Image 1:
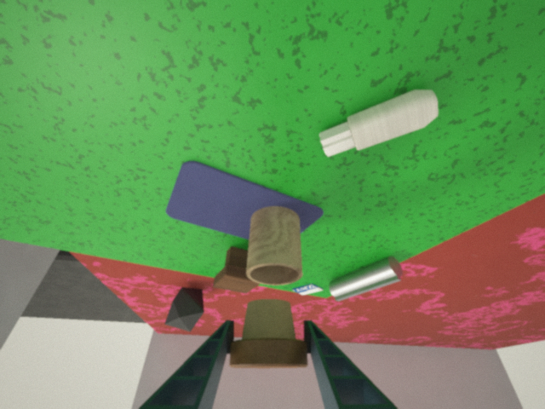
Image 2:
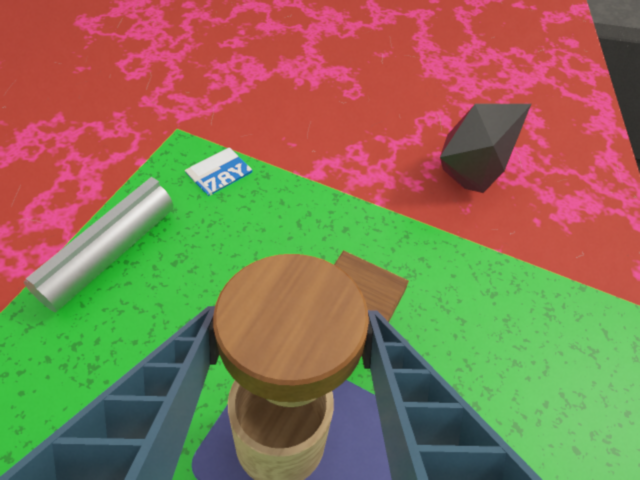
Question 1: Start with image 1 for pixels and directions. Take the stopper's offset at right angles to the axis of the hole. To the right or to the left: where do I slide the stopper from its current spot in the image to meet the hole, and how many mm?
To the right, 3.2 mm

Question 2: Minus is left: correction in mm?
3.2 mm

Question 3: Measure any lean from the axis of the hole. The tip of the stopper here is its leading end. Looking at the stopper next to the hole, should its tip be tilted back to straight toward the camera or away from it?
Its tip should be tilted back away from the camera.

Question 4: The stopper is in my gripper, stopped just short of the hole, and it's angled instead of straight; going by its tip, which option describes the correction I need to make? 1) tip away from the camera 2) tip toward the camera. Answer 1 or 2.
1

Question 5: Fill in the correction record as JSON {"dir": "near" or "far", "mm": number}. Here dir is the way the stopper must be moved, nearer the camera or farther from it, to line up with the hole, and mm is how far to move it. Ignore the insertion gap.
{"dir": "near", "mm": 5.5}
